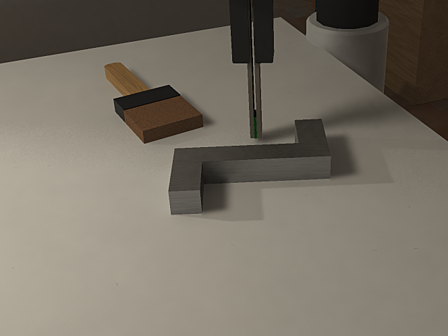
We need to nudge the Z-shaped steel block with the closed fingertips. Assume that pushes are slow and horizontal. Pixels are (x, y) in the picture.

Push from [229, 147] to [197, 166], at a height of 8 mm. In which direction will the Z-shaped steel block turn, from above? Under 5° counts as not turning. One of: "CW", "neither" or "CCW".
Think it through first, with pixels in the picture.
In the picture, it goes mostly left.
The center of mass is at [251, 163].
The push's line passes above the center of mass.
Pushing left, above the center of mass, turns it counterclockwise.
Answer: CCW
